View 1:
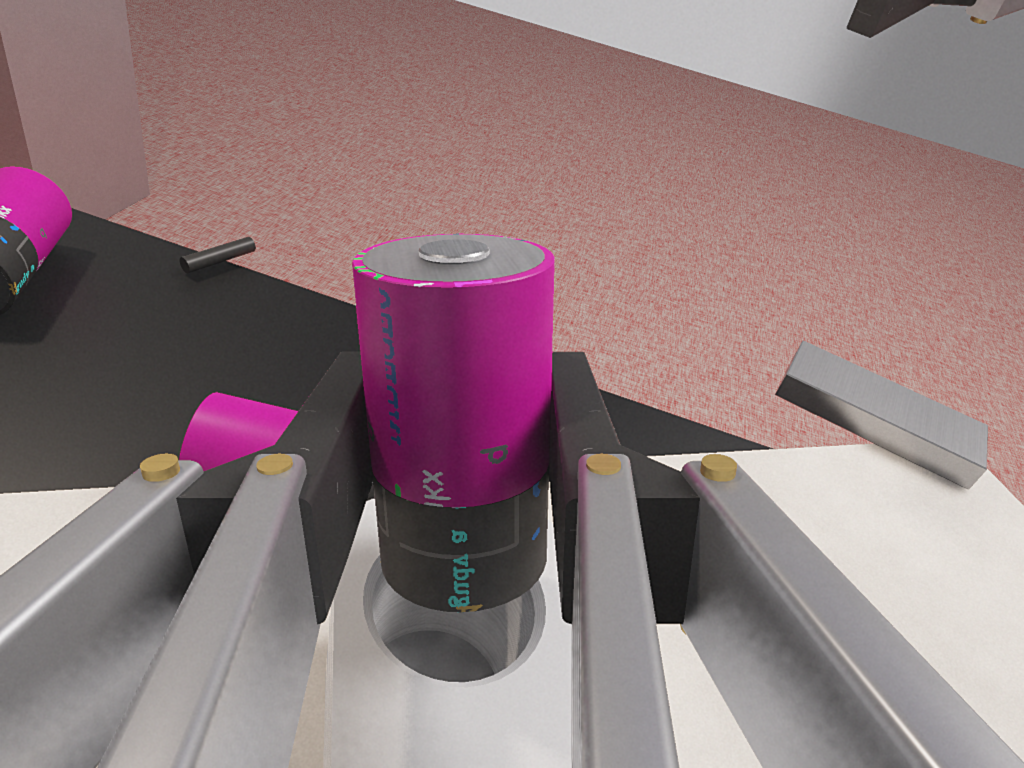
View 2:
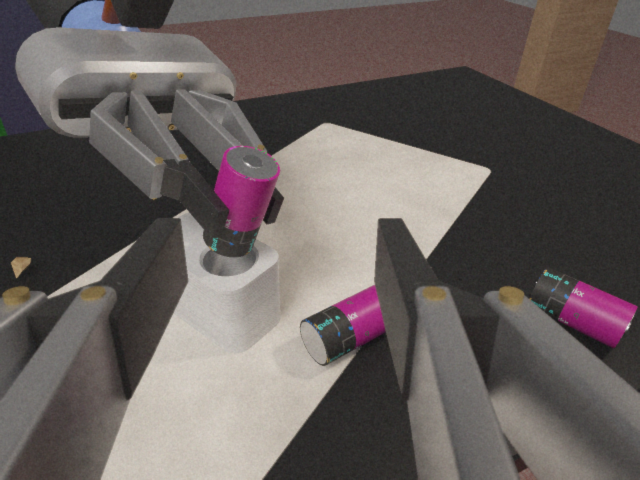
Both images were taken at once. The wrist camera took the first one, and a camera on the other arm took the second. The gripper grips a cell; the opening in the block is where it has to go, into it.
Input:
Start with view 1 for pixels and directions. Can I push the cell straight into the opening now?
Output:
No. Swing the cell's top 13 deg right and 13 deg to the near side, pivoting on its tip. Then guide it straight in.

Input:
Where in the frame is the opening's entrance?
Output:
[456, 598]

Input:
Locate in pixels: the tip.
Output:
[464, 555]

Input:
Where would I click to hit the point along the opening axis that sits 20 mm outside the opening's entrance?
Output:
[472, 540]

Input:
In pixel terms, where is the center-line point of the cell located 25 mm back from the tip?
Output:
[460, 446]

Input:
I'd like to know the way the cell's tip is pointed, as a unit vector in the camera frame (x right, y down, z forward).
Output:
[0.00, 0.91, 0.42]

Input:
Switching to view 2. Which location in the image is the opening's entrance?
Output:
[229, 256]

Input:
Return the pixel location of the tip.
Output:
[228, 239]

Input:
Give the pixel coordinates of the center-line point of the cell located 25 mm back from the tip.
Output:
[237, 210]

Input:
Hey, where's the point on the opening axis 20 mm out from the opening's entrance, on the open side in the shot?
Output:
[226, 232]

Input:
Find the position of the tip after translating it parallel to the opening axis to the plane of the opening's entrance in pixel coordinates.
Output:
[230, 256]

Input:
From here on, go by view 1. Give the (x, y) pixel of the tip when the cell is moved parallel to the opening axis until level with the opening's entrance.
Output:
[453, 596]
